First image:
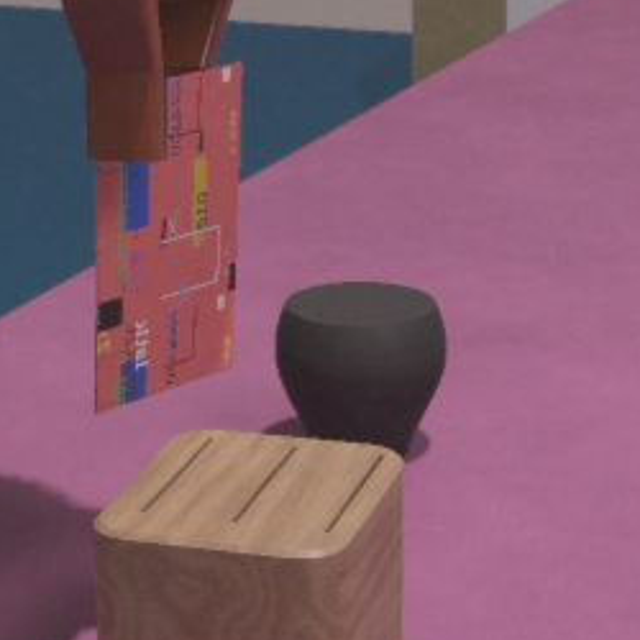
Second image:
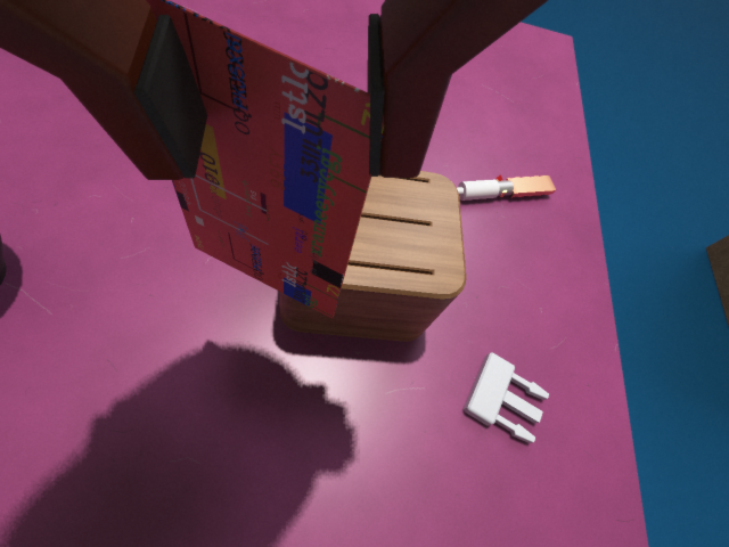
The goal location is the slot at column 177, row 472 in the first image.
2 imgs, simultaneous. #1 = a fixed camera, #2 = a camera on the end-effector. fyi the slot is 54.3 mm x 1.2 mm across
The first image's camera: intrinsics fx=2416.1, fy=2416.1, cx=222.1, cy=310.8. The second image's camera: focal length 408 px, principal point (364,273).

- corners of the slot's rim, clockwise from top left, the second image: (299,255), (430,270), (430,273), (299,258)

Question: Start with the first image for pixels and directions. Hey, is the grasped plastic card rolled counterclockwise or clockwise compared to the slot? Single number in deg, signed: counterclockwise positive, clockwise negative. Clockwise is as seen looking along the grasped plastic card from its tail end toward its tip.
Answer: -24

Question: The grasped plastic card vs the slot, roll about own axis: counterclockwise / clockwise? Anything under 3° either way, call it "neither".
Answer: clockwise

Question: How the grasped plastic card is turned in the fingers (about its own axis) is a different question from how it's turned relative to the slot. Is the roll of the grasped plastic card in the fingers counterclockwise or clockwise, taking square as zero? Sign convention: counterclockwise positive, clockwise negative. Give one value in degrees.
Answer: -26
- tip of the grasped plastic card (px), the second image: (263,282)

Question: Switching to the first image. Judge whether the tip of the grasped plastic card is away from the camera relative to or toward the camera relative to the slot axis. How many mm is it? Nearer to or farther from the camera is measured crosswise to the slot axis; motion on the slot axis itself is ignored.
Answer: 40.1 mm away

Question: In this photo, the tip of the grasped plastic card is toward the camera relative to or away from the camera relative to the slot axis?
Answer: away
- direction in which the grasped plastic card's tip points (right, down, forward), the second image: [-0.17, 0.48, 0.86]

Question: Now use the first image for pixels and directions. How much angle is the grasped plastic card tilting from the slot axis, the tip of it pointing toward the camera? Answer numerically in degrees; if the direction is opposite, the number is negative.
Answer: -1
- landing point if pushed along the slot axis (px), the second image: (264,291)
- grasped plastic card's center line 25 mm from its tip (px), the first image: (167,301)
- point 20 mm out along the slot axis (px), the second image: (376,238)
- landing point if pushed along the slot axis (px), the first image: (166,419)
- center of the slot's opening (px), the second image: (366,264)
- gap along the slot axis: 8.3 mm
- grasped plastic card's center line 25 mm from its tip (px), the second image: (259,241)
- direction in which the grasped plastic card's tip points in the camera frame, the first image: [-0.03, 0.95, 0.31]
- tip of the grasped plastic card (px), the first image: (165,390)
